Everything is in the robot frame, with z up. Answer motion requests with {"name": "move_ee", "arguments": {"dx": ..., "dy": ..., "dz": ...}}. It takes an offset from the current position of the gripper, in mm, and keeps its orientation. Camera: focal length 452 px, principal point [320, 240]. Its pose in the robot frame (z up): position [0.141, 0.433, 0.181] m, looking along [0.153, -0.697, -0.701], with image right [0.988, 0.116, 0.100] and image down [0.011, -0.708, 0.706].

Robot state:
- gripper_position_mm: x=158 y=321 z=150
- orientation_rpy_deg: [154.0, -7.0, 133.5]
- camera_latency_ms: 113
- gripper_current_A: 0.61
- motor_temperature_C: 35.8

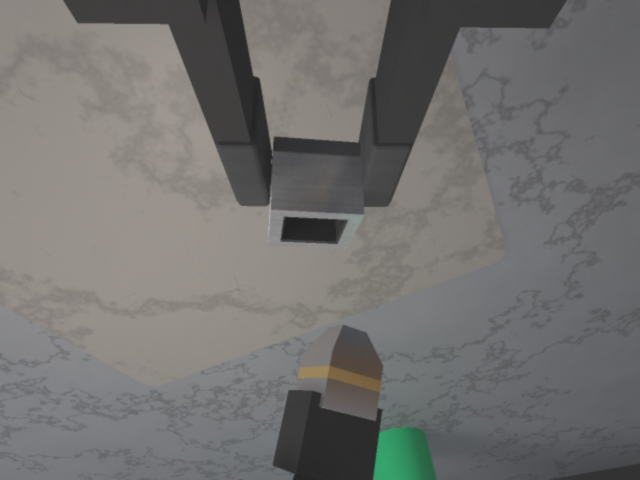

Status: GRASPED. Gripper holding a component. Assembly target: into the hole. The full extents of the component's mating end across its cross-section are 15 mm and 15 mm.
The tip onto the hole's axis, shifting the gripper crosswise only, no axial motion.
{"name": "move_ee", "arguments": {"dx": -8, "dy": -6, "dz": -3}}
